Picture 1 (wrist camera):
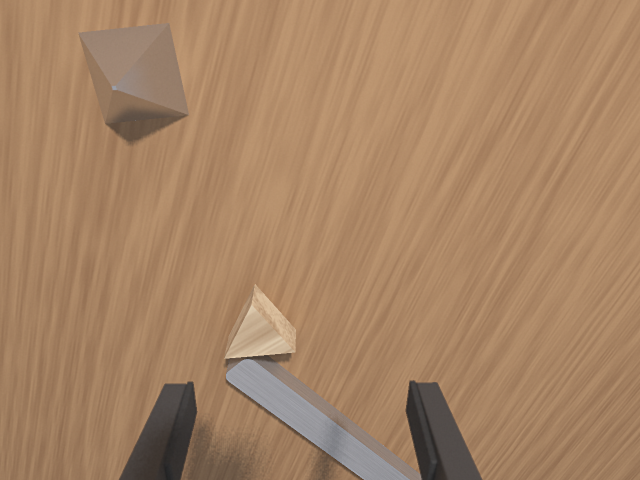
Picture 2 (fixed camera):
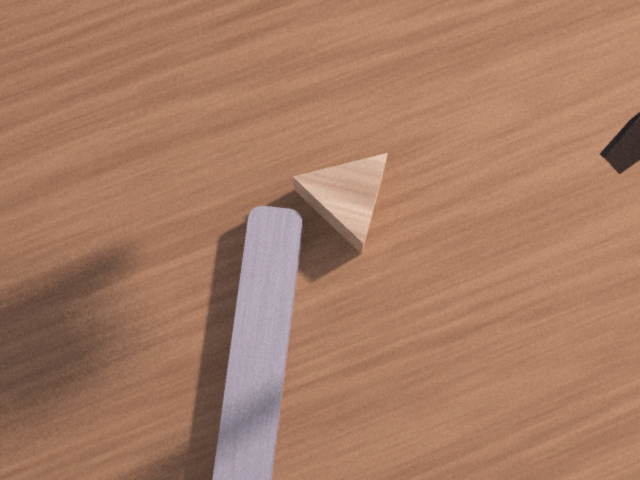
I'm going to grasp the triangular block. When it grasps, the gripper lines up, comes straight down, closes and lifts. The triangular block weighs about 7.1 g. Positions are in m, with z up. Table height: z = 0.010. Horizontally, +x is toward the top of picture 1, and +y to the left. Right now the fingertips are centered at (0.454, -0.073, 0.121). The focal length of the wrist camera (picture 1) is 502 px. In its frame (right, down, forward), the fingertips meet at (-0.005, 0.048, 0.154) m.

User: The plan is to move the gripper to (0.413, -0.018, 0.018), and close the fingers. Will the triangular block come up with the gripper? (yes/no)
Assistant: no

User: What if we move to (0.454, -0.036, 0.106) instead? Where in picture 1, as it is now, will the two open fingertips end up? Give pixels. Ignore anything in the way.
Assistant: (91, 364) and (287, 363)

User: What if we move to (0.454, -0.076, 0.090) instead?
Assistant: (218, 331) and (397, 331)
